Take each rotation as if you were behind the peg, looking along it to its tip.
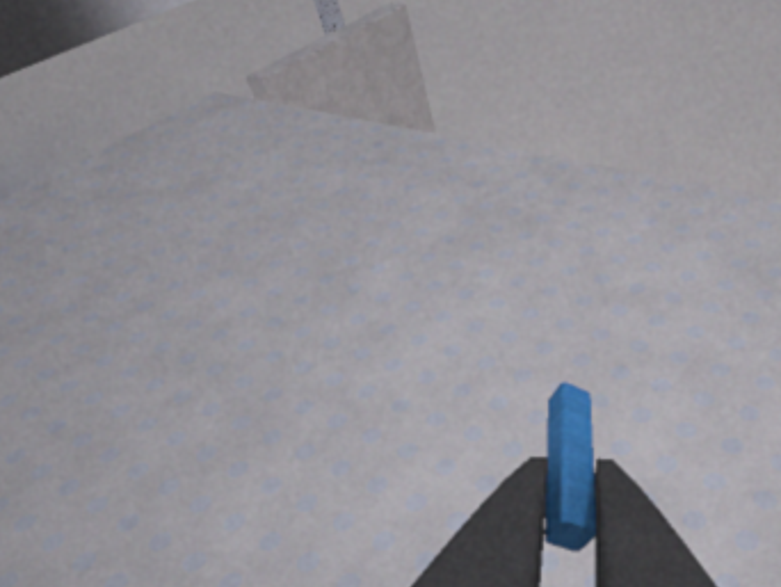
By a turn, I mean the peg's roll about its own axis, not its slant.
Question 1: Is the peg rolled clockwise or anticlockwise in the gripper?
clockwise
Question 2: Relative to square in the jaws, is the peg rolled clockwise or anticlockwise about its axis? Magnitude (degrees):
30 deg clockwise
